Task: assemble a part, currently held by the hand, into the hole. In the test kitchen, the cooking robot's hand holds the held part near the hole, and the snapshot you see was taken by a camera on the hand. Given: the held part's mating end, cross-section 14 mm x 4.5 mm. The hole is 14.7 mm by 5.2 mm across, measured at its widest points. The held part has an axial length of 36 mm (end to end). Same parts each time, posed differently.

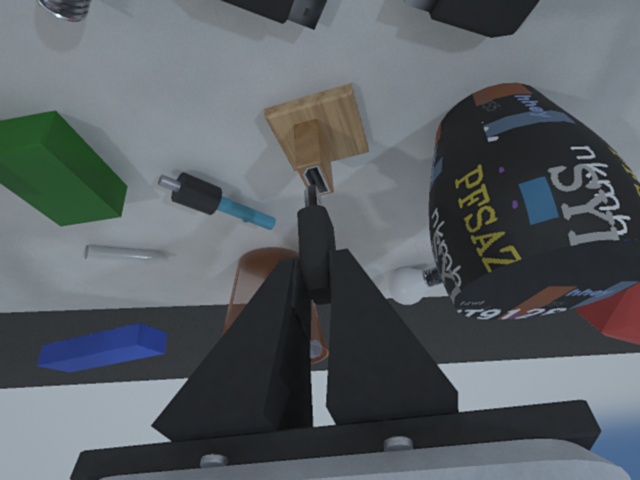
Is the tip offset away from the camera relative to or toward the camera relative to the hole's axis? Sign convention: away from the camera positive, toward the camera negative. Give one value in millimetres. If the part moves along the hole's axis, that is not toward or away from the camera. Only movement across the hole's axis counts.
-5
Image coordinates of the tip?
x=314, y=197
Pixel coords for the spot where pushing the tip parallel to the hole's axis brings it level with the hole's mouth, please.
x=312, y=172

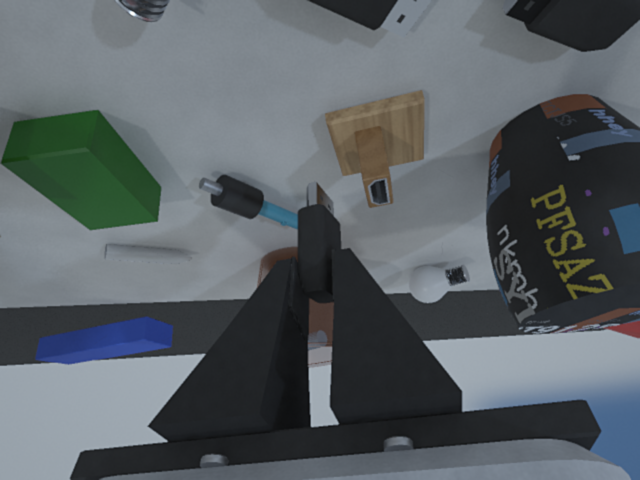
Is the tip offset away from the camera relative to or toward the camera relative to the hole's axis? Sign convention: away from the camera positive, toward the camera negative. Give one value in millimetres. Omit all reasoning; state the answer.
-7
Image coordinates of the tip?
x=319, y=193
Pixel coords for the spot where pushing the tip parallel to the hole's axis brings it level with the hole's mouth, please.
x=318, y=190

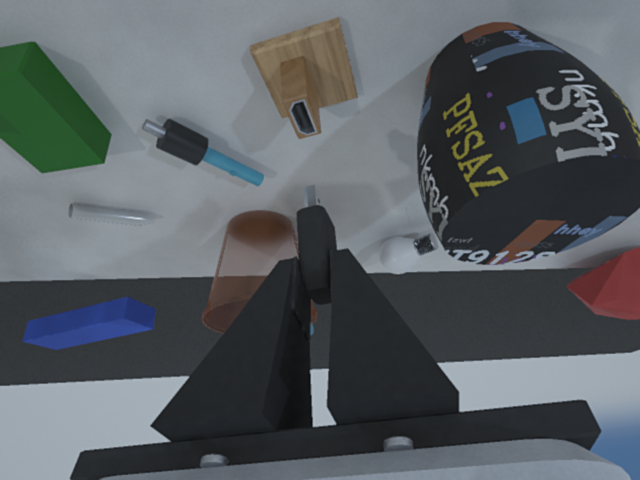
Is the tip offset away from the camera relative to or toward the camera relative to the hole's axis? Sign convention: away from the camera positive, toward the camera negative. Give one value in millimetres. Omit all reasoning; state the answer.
+8
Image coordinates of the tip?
x=314, y=197
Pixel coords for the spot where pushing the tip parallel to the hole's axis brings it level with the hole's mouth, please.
x=309, y=135

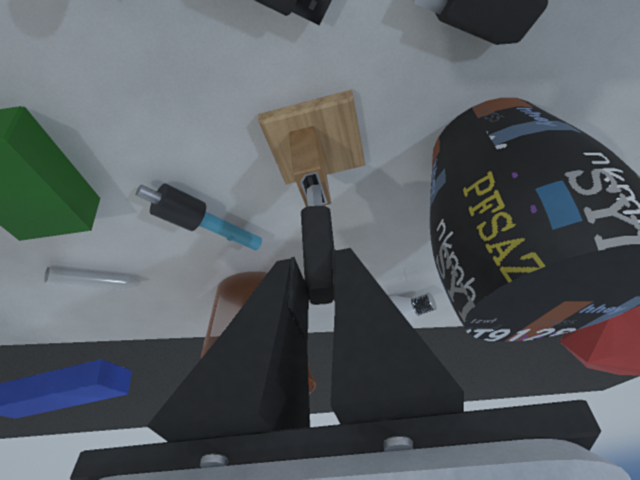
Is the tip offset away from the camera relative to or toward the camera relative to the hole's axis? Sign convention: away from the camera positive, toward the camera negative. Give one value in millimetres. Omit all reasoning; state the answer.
+2
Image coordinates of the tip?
x=313, y=197
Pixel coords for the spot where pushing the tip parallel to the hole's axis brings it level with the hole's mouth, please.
x=313, y=193
